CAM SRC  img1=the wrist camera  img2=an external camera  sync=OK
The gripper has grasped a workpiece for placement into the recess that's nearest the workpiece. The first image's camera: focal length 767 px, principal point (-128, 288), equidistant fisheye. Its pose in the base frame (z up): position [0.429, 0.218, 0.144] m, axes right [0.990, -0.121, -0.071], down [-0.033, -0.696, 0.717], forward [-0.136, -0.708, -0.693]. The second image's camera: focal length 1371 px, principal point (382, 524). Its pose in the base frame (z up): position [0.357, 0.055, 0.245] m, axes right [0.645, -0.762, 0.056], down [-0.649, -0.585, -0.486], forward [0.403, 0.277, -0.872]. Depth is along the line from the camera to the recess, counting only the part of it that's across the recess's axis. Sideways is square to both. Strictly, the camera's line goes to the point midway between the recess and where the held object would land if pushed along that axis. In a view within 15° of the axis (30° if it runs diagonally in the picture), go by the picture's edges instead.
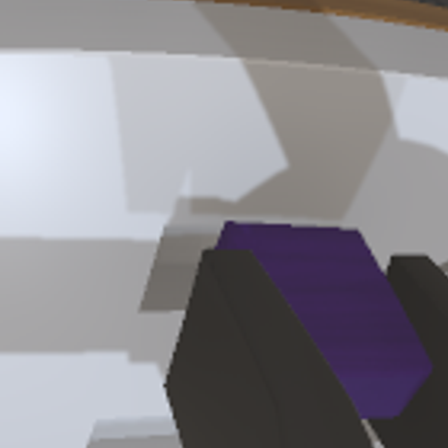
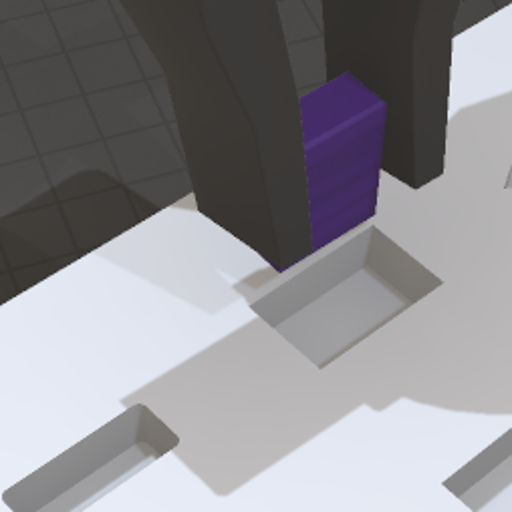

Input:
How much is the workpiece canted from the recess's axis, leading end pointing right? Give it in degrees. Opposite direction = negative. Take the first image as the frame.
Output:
1

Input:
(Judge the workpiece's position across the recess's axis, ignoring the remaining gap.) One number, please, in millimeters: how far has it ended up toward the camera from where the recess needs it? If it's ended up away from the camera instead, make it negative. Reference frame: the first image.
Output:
+7.7 mm
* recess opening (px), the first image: (240, 269)
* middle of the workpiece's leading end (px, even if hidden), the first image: (281, 247)
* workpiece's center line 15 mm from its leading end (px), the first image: (322, 335)
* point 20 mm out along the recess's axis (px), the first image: (287, 380)
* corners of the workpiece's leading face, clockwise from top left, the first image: (226, 221), (351, 229), (329, 271), (208, 267)
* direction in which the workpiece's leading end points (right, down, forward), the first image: [0.02, -0.71, 0.70]
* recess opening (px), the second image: (347, 294)
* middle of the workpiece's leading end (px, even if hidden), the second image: (310, 230)
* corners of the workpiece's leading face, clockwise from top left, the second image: (248, 243), (338, 190), (369, 217), (280, 272)
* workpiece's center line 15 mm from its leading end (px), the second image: (313, 160)
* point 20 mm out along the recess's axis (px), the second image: (359, 205)
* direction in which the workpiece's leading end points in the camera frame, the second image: [-0.08, 0.52, 0.85]
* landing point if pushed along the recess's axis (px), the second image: (307, 257)
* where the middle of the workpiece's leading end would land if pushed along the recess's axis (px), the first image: (264, 215)
